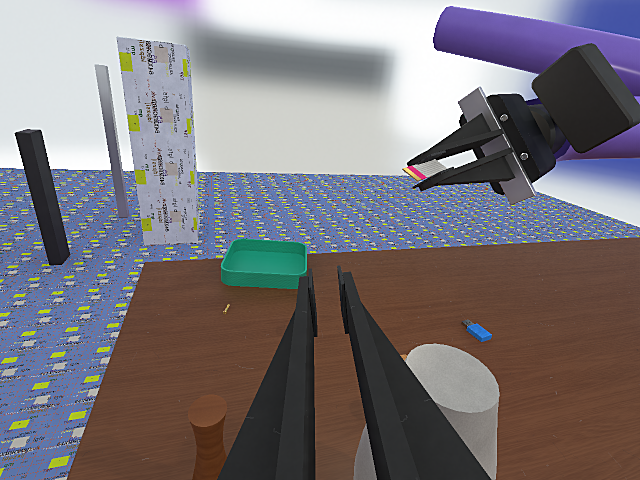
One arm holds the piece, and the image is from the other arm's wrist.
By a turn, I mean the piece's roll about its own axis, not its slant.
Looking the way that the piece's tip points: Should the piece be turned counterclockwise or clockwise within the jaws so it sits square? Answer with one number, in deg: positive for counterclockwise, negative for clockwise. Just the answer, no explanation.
26
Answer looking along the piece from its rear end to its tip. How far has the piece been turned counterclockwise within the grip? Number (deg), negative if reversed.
-26
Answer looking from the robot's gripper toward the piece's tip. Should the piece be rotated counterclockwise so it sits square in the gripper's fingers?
Yes
